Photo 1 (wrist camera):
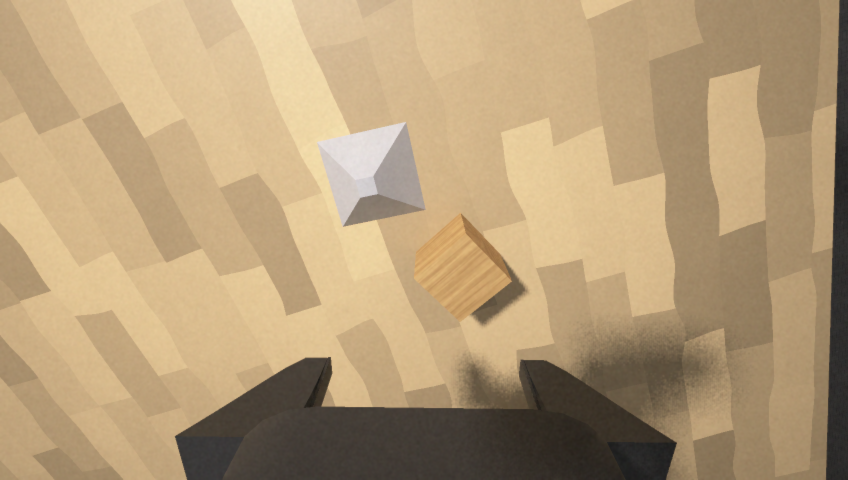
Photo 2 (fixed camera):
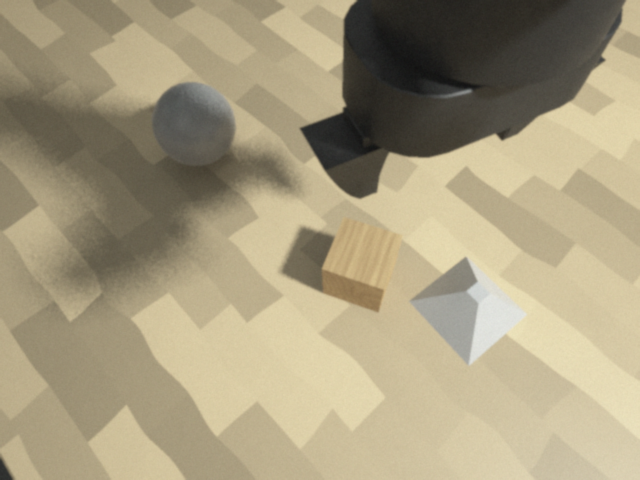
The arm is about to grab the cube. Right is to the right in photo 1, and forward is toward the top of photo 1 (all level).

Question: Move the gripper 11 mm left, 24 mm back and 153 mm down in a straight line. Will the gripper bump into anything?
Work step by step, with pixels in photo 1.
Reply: Path of the gripper's tip: (425, 366) to (411, 257)
Height above the table: 149 mm to -4 mm
After 109 mm, a finger hits the cube at (469, 272).
Answer: Yes
